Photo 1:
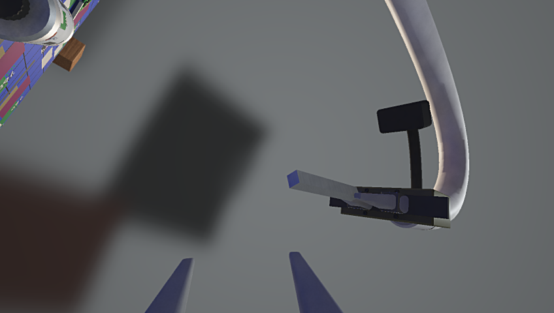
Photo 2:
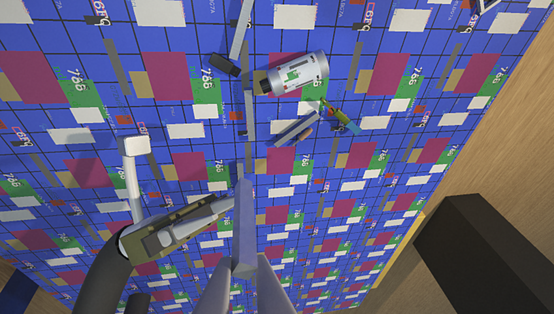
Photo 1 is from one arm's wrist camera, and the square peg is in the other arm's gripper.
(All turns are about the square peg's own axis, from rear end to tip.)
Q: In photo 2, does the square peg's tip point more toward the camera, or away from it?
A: Away
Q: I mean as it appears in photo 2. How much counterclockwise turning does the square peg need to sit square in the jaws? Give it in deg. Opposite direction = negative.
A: +26
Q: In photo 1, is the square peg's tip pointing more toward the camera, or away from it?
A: Toward
